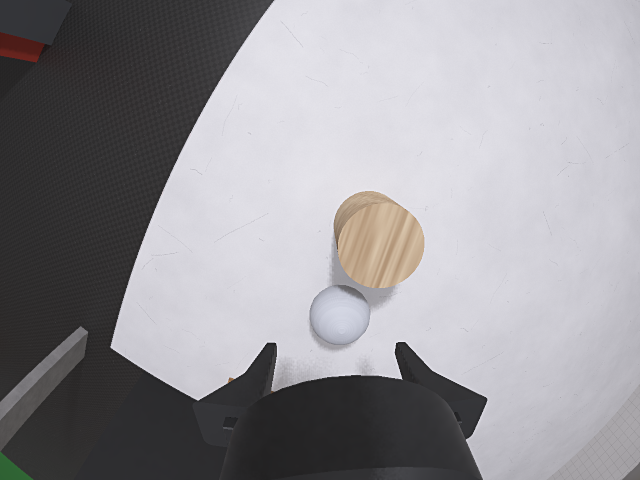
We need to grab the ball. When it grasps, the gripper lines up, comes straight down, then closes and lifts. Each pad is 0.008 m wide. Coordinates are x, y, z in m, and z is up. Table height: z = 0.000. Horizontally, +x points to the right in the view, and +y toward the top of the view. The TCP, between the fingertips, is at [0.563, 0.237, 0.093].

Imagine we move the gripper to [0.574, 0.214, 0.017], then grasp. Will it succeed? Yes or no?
Yes

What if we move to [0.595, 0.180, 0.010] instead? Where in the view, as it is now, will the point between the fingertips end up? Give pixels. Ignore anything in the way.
[368, 346]

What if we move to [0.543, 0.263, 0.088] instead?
[297, 300]
